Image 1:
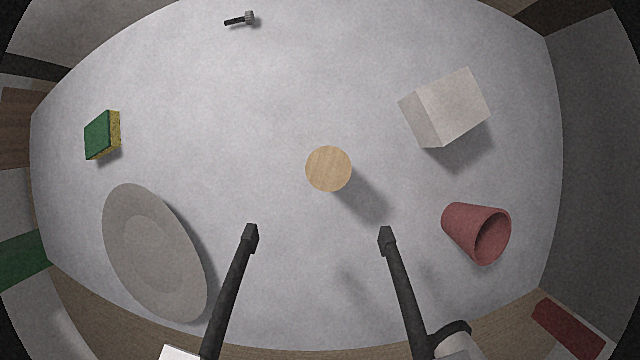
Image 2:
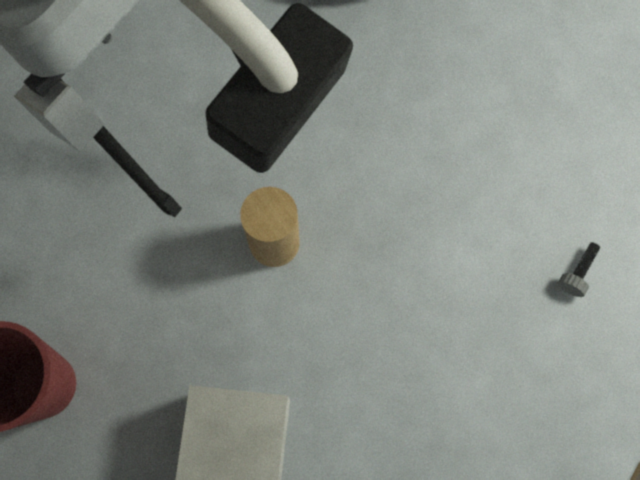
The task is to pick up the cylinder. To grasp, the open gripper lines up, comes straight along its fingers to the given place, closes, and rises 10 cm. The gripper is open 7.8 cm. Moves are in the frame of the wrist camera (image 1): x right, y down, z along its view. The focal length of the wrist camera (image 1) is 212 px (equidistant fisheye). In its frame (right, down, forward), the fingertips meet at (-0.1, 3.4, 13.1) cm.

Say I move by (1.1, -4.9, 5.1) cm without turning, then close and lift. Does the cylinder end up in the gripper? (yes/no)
yes

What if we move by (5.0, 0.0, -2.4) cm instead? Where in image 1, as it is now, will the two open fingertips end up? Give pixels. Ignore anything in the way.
(340, 243) and (462, 236)

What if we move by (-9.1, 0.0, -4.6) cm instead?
(113, 232) and (206, 253)

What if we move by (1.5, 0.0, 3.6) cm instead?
(288, 221) and (383, 222)

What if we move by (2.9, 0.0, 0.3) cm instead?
(303, 231) and (416, 230)

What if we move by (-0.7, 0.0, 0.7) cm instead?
(252, 228) and (366, 231)

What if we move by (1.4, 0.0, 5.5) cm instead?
(291, 217) and (377, 218)

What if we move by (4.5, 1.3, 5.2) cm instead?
(325, 232) and (408, 230)

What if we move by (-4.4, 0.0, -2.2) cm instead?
(184, 234) and (309, 245)
